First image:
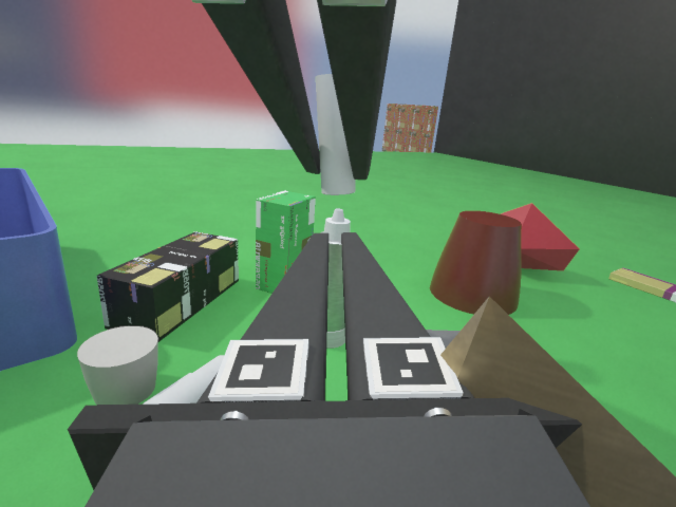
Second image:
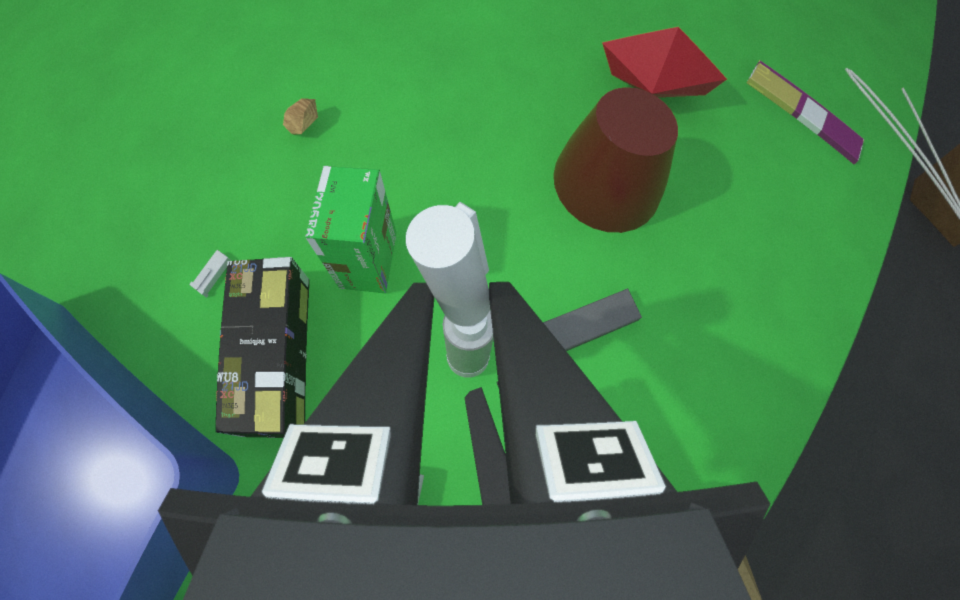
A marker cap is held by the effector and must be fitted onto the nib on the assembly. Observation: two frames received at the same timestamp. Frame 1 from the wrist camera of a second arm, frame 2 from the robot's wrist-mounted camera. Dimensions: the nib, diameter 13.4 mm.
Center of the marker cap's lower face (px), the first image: [338, 192]
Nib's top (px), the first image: [338, 209]
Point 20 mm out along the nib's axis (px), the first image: [342, 168]
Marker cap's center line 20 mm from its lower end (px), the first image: [336, 149]
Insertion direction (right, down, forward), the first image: [-0.08, 0.93, 0.35]
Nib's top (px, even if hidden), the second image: [469, 313]
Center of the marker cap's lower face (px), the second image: [466, 302]
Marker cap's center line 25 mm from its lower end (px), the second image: [455, 275]
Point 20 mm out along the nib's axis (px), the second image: [470, 294]
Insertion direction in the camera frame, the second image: [-0.02, 0.30, 0.95]
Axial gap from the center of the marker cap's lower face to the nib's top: 8.2 mm
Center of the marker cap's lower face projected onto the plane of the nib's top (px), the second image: [466, 309]
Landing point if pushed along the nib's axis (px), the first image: [337, 208]

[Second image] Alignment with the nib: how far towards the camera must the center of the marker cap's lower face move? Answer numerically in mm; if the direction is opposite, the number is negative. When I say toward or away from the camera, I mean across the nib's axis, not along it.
1.2

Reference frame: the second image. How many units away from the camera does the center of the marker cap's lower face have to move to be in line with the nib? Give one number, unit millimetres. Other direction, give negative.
-1.2

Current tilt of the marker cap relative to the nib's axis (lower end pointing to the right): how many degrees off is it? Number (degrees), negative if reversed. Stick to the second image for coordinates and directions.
7.4

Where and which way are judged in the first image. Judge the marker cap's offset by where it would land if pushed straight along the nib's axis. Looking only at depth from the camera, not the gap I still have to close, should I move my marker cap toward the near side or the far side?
Toward the near side.

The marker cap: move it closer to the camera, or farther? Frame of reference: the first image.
Closer

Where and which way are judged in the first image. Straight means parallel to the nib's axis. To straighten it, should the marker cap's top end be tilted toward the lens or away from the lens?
Toward the lens, 2.5 degrees.

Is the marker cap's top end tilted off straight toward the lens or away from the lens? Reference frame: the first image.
Away from the lens, 2.5 degrees.
